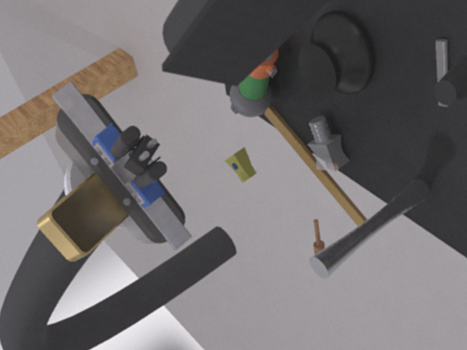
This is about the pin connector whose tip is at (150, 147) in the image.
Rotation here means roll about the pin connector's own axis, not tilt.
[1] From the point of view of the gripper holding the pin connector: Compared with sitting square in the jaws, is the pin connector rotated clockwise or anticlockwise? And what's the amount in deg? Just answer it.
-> Clockwise, 18°

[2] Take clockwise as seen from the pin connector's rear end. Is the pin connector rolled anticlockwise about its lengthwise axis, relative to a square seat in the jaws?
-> No

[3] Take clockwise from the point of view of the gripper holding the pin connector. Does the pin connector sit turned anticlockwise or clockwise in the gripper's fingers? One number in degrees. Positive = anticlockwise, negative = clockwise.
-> -18

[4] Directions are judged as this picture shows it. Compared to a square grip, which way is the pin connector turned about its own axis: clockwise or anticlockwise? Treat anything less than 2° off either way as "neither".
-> Anticlockwise

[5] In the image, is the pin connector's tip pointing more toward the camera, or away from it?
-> Toward
